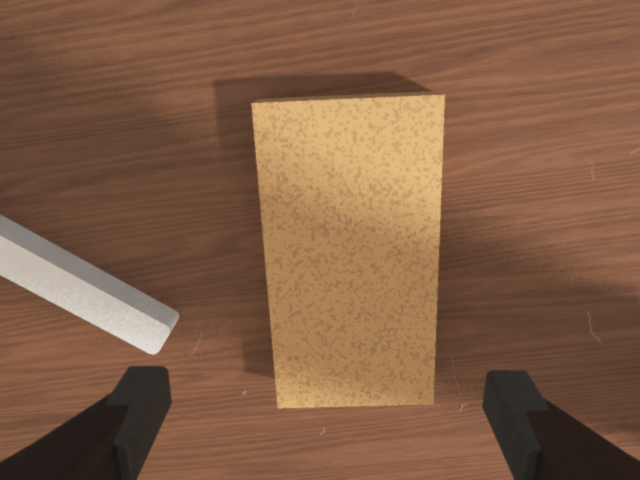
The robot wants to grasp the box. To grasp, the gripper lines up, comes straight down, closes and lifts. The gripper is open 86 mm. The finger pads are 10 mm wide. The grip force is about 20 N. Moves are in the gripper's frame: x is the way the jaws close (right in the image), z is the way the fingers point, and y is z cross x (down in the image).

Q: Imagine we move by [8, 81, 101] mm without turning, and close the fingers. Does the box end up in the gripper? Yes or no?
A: No

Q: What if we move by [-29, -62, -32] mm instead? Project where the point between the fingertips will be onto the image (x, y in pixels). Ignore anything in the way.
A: [163, 200]

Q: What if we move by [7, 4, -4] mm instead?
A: [350, 409]
